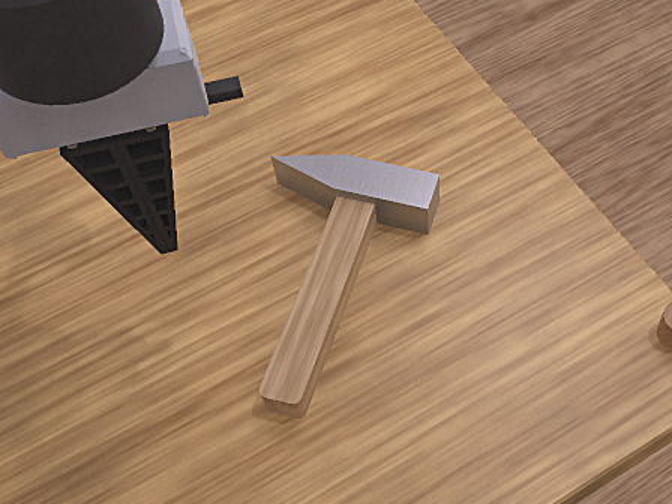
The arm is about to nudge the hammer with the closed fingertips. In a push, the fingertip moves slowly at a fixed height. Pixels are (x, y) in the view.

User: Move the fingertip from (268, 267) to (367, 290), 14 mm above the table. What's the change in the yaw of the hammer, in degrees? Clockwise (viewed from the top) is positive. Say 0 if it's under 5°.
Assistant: -31
